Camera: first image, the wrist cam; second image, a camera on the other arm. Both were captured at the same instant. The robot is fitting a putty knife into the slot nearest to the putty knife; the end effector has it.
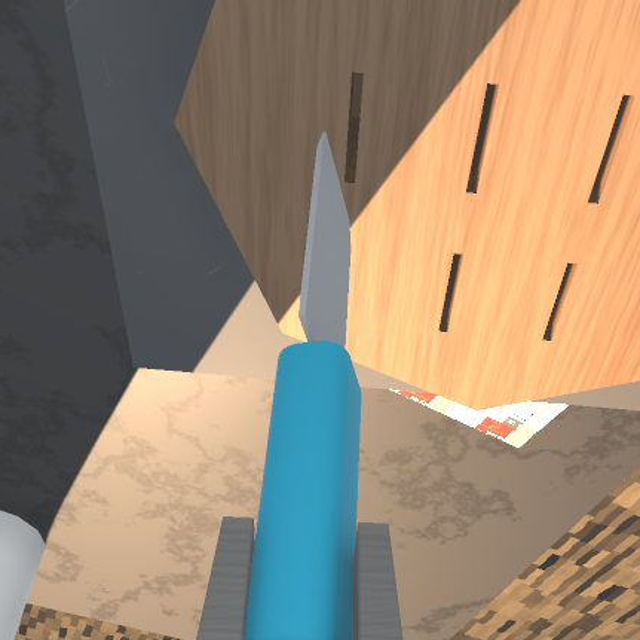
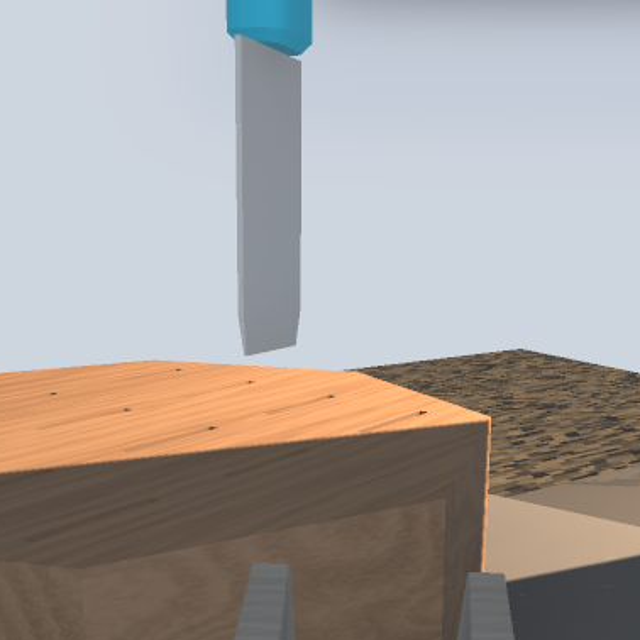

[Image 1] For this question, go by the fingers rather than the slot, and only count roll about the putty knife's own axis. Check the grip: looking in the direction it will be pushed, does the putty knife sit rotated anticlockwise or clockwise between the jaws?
It sits rotated anticlockwise between the jaws.
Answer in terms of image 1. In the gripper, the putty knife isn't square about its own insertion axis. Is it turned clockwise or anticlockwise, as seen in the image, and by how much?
anticlockwise, 16°
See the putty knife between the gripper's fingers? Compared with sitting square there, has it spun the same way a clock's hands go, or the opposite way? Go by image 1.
It has spun the opposite way to a clock's hands, by 16°.
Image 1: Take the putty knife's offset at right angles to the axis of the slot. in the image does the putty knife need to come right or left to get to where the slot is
right
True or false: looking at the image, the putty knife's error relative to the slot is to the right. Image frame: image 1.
False
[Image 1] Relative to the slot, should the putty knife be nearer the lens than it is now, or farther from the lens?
Farther
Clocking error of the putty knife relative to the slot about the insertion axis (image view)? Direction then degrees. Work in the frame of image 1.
CCW 16 deg
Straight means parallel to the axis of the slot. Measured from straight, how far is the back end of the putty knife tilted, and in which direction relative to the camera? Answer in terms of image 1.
3°, away from the camera
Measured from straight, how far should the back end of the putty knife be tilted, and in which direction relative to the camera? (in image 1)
3°, toward the camera
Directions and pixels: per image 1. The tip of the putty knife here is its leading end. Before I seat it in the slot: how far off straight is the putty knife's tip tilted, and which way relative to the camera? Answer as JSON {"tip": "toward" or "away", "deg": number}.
{"tip": "toward", "deg": 3}
